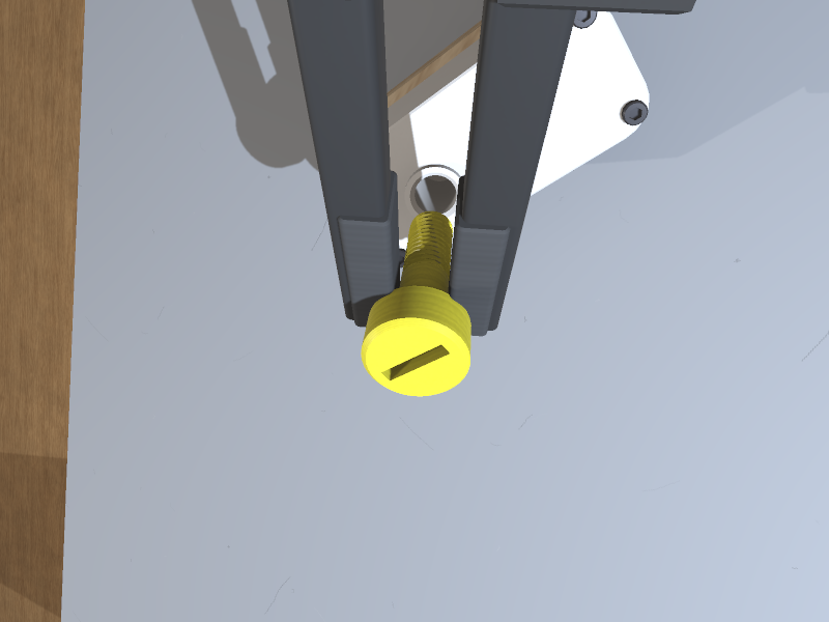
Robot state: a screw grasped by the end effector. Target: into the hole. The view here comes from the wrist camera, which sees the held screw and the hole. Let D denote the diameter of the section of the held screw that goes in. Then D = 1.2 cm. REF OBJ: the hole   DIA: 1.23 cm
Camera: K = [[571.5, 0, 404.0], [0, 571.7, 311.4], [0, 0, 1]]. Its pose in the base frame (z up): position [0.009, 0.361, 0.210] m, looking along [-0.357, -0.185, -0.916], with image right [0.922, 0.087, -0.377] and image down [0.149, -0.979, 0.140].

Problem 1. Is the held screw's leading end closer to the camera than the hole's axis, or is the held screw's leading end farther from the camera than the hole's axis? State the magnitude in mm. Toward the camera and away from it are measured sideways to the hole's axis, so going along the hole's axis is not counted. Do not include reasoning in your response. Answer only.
3 mm farther
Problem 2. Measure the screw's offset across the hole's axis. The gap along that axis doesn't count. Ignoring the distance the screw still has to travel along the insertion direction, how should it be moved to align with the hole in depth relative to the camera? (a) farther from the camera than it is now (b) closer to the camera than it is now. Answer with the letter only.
b
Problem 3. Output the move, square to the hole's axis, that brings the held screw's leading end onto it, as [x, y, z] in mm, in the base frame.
[0.5, 3.1, 1.3]
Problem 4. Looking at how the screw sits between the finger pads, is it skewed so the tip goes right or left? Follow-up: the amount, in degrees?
0°
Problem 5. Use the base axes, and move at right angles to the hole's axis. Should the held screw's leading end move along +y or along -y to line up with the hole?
+y
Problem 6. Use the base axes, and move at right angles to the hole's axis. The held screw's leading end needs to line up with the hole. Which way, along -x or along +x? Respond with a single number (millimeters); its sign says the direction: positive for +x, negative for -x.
+1
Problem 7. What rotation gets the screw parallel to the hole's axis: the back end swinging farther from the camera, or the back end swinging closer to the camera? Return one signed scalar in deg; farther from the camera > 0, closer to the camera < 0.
-6
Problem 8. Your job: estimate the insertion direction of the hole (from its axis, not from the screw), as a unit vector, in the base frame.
[-0.29, 0.40, -0.87]
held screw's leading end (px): [431, 228]
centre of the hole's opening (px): [435, 197]
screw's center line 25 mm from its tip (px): [424, 284]
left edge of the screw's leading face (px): [410, 226]
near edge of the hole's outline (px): [437, 176]
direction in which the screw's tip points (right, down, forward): [0.10, -0.65, 0.75]
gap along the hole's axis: 14 mm
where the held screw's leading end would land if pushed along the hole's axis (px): [434, 207]
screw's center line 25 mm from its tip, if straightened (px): [425, 275]
